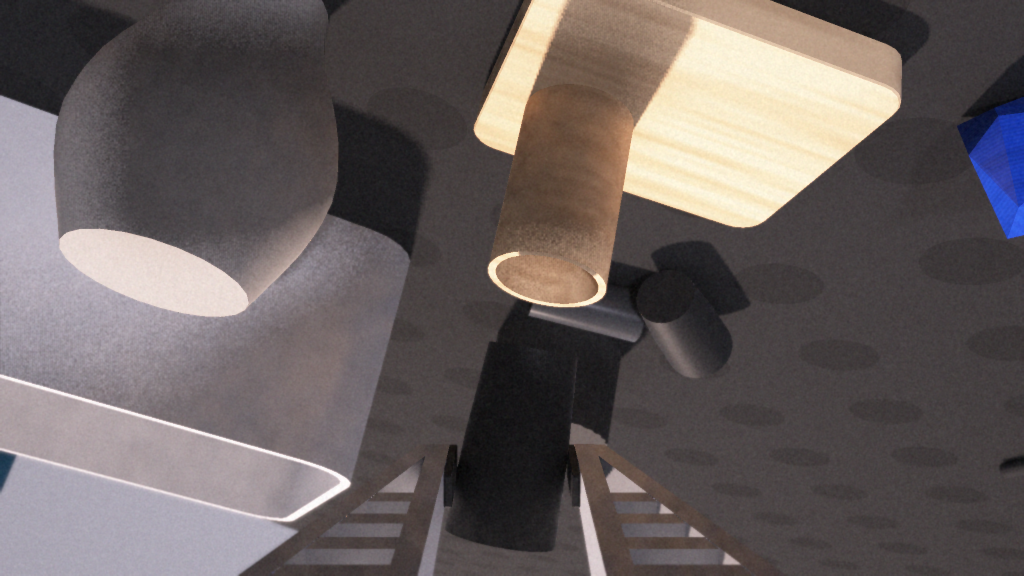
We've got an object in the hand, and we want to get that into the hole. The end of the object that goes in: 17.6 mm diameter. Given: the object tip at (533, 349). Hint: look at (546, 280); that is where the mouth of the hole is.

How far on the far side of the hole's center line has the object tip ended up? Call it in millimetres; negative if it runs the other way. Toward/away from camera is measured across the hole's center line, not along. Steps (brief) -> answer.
Tip at (533, 349), hole at (546, 280)
Gap along the axis ≈ 13.0 mm
Pushed straight in, it lands at (546, 281)
Its miss has a component of 0.5 px further from the camera
Scale that way ≈ 2.47 px/mm
Offset = 0.5 / 2.47 = 0.2 mm
Final answer: 0.2
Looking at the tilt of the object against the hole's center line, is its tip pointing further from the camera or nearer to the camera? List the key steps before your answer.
If it were straight, the object would be seen about 69° from end-on
It's seen about 88° from end-on
Its back end leans 88 - 69 = 19° further from the camera, so its tip points nearer to the camera
Final answer: Nearer
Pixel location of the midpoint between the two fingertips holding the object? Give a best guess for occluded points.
(511, 459)
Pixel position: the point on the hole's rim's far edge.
(542, 301)
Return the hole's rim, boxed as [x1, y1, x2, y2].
[495, 255, 598, 303]
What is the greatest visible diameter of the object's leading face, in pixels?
90
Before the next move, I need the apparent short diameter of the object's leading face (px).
3
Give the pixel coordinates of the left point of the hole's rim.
(495, 270)
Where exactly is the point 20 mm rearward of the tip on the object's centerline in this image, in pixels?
(512, 467)
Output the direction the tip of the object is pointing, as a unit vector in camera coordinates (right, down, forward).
[0.18, -0.98, 0.09]
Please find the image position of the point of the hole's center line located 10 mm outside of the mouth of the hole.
(536, 332)
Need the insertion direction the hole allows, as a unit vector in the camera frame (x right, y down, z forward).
[0.19, -0.89, 0.42]
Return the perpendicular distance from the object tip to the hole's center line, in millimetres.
0.2
